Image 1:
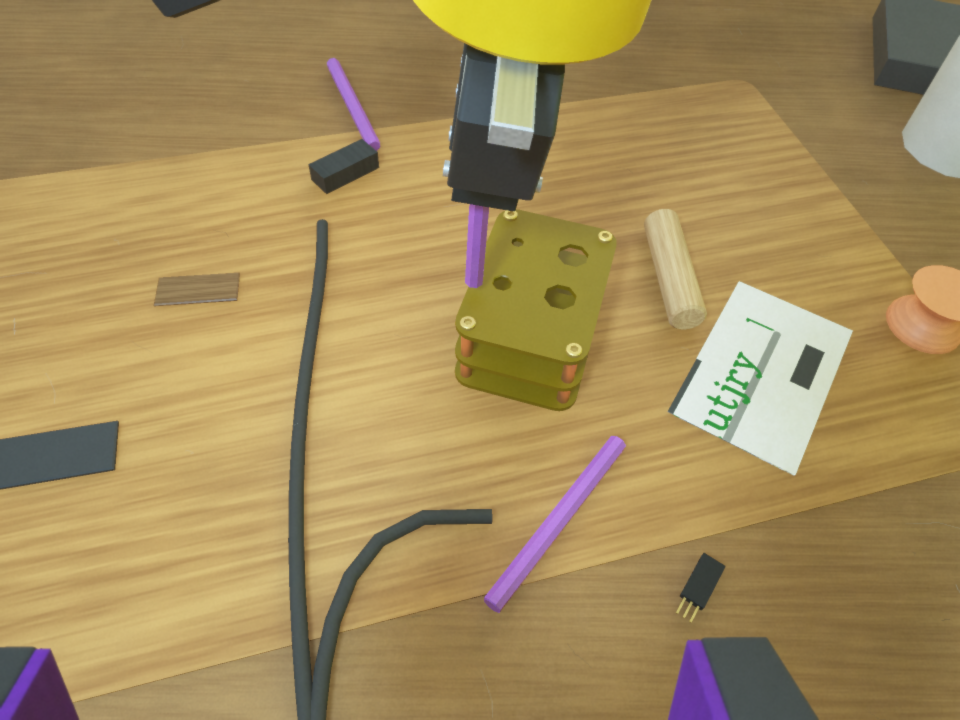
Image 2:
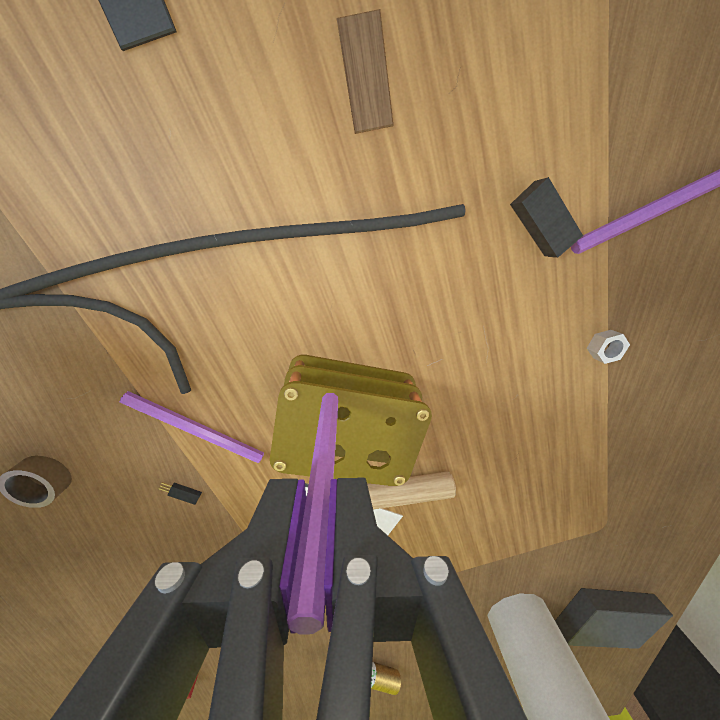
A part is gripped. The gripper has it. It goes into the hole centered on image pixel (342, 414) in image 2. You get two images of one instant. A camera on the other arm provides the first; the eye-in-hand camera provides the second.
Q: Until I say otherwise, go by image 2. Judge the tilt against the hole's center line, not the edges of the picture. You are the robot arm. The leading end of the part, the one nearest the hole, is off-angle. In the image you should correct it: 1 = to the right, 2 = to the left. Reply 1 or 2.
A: 2

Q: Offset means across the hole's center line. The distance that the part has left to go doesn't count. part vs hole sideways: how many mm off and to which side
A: 5.5 mm, left

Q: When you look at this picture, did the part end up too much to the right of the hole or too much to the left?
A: left

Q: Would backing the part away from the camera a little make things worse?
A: No

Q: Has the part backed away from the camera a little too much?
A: No
